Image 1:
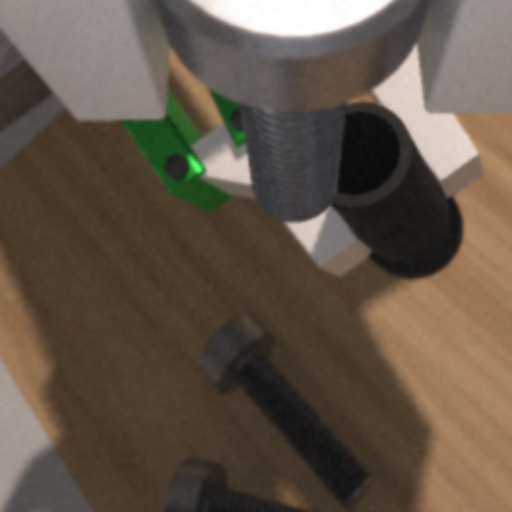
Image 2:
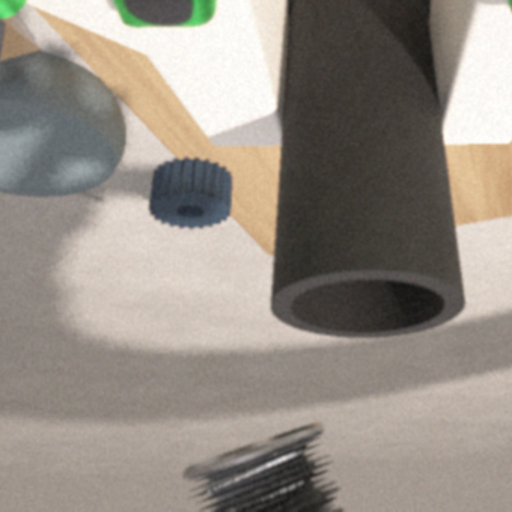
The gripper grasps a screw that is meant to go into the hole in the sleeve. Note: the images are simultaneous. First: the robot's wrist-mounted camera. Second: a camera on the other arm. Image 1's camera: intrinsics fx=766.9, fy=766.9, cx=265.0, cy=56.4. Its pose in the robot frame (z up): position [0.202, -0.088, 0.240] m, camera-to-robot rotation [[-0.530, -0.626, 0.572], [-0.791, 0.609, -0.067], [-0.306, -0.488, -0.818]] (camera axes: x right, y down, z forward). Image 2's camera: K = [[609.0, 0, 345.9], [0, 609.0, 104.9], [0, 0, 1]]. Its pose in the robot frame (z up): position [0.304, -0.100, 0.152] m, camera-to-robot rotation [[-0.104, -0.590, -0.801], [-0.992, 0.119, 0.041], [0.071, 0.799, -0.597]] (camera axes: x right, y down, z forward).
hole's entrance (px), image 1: [356, 152]
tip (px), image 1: [293, 183]
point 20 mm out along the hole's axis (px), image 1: [315, 96]
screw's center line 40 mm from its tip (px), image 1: [292, 32]
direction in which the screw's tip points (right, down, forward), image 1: [0.04, 0.49, 0.87]
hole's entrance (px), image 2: [367, 308]
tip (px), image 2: [254, 444]
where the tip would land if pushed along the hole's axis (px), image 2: [263, 322]
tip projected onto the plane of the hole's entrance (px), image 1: [315, 204]
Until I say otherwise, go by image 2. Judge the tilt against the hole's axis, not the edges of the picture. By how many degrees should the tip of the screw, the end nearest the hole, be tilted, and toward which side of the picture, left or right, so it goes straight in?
17.2° to the right
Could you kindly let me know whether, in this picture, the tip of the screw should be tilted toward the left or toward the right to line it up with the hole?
The tip should be tilted toward the right.
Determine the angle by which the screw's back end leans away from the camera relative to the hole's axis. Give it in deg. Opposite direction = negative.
+8.6
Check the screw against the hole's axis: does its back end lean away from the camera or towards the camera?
away
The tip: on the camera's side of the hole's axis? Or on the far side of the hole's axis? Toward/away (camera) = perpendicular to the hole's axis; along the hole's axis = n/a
far side
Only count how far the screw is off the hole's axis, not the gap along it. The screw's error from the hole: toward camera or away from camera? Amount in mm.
Away from camera, 3.7 mm.
